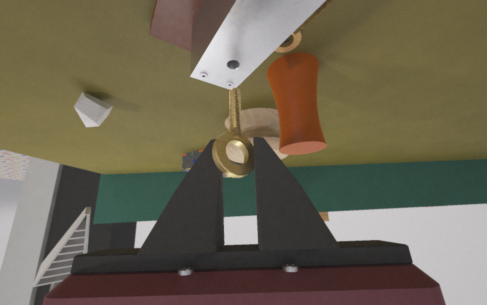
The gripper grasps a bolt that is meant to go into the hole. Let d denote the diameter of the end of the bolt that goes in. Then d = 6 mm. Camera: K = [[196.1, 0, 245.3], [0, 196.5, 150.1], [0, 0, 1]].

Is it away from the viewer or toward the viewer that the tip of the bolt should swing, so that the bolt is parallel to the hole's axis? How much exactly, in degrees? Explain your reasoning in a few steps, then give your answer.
If it were straight, the bolt would be seen about 57° from end-on
It's seen about 47° from end-on
Its tail end leans 57 - 47 = 10° toward the viewer, so its tip points away from the viewer
Answer: toward, 10°
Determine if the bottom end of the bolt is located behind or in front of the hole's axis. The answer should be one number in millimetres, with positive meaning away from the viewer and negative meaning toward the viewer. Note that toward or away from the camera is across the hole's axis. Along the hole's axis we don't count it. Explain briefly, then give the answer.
Tip at (235, 91), hole at (233, 65)
Gap along the axis ≈ 9.9 mm
Pushed straight in, it lands at (234, 75)
Its miss has a component of 10.4 px away from the viewer
Scale that way ≈ 1.28 px/mm
Offset = 10.4 / 1.28 = 8.1 mm
Answer: 8.1
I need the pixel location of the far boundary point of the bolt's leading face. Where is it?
(235, 95)
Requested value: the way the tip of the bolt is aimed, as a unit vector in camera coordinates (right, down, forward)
[-0.03, -0.90, 0.44]
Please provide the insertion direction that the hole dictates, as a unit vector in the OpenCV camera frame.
[-0.05, -0.96, 0.27]
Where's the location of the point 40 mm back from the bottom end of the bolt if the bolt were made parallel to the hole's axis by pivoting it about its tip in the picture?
(237, 166)
